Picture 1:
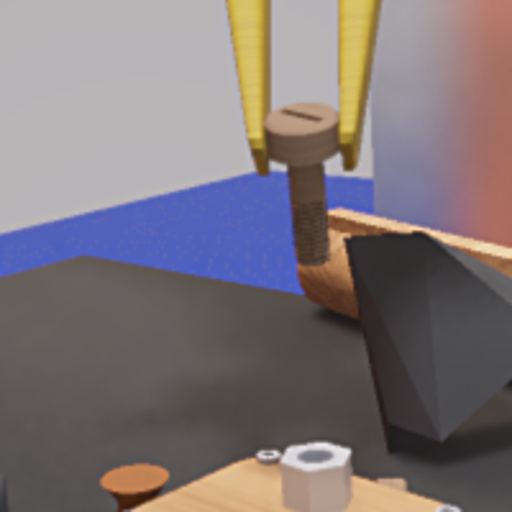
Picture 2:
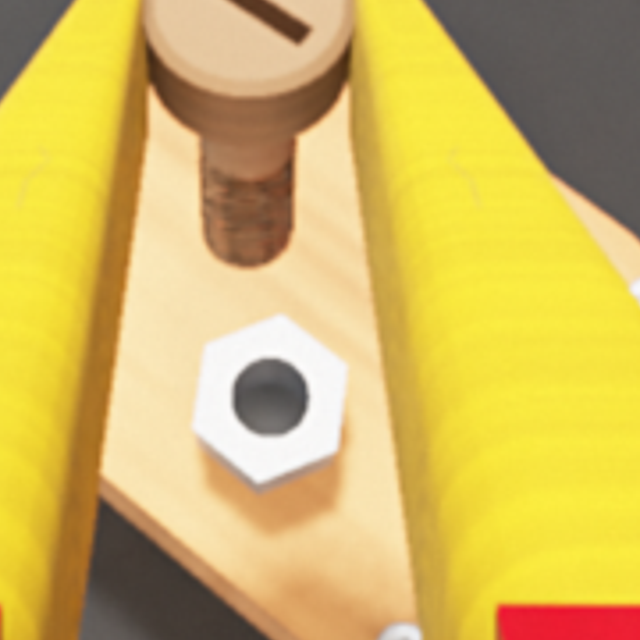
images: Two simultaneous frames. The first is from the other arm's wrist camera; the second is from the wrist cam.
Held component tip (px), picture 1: (313,258)
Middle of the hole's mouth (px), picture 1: (315,456)
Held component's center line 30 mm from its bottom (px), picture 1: (302,128)
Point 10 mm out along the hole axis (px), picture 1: (313,415)
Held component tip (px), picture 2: (247,230)
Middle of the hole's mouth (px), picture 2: (270,397)
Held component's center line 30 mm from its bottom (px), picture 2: (248,23)
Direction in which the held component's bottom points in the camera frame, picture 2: [0.00, 0.64, 0.77]
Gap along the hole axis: 48 mm
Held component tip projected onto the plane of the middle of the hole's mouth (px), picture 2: (247,341)
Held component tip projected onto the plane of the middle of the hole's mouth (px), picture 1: (324,465)
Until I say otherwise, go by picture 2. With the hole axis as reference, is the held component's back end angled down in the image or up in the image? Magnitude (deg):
Up, 15.7 deg
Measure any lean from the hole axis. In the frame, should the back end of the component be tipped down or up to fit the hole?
down
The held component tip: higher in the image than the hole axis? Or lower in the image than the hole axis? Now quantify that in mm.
Higher, 6 mm
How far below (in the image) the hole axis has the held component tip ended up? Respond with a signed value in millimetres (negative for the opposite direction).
-6
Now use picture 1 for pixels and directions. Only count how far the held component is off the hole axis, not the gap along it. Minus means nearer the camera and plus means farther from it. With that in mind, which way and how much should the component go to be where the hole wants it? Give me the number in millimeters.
+6 mm
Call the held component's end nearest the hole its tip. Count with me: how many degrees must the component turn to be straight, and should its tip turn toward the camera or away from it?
15.6 degrees, toward the camera.
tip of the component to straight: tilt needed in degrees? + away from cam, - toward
-15.6°
